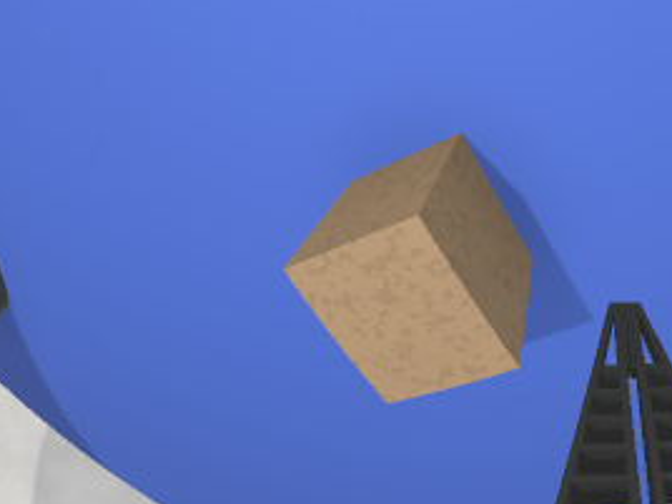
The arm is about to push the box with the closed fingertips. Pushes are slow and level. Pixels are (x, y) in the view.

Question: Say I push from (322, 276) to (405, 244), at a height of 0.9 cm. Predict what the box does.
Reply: It slides along with almost no turn.
